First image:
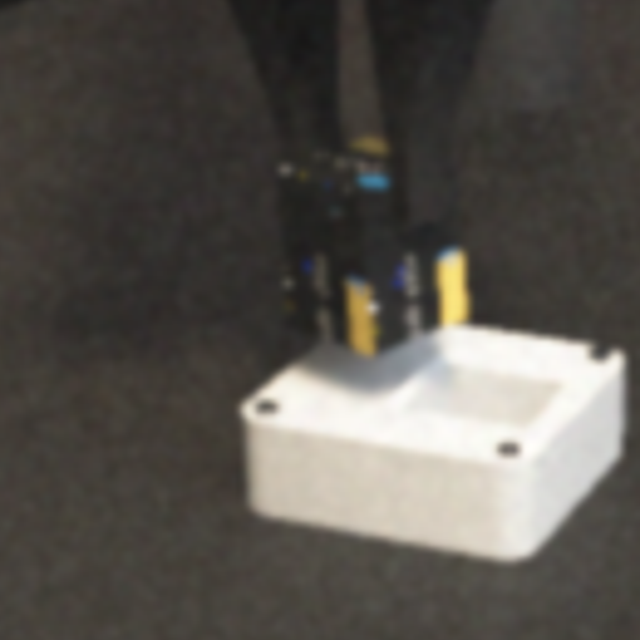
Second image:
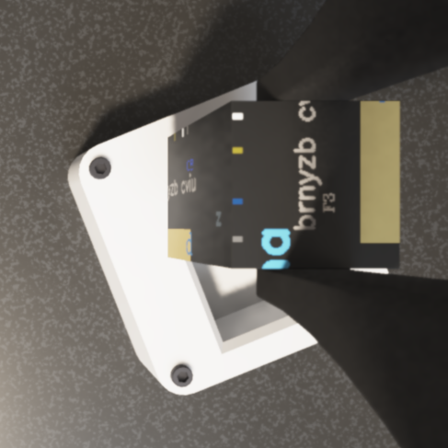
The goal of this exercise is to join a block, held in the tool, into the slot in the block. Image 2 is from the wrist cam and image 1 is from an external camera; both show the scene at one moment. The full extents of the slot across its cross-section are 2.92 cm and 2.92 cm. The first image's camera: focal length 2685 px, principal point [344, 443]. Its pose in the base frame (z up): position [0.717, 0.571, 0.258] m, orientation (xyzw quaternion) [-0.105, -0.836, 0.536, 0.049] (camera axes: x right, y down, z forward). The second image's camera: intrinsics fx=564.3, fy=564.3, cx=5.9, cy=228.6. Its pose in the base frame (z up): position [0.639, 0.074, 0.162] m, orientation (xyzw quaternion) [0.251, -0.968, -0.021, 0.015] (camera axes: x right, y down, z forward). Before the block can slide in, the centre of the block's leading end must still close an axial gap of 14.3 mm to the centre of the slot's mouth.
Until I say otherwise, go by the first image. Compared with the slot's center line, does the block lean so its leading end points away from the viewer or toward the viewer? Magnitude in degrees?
Toward, 1°

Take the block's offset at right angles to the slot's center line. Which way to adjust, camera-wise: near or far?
Near.

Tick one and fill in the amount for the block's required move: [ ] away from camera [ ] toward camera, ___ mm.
Toward camera, 3 mm

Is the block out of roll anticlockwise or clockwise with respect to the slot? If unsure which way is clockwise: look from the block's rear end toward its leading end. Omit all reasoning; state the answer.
Clockwise

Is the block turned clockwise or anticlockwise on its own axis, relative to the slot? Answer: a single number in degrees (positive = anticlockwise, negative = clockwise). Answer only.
-22

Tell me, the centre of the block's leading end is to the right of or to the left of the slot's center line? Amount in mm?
Left, 23 mm

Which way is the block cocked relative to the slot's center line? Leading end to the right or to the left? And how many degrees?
Right, 3°

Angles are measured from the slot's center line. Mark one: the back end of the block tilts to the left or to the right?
left
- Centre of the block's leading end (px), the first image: [377, 323]
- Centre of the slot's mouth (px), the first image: [483, 388]
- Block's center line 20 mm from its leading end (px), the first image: [370, 236]
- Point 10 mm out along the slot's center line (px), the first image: [483, 346]
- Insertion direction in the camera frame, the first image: [0.03, 0.91, 0.42]
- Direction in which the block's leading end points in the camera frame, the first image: [0.08, 0.91, 0.40]
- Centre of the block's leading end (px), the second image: [227, 197]
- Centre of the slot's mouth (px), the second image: [259, 269]
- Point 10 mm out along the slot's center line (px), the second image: [279, 274]
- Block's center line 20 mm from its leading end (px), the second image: [269, 191]
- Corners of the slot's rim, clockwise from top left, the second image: [184, 237], [292, 194], [332, 301], [226, 344]
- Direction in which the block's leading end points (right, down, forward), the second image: [0.00, 0.00, 1.00]
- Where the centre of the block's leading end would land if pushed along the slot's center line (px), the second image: [204, 197]
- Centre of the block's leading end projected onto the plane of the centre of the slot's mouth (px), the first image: [379, 384]
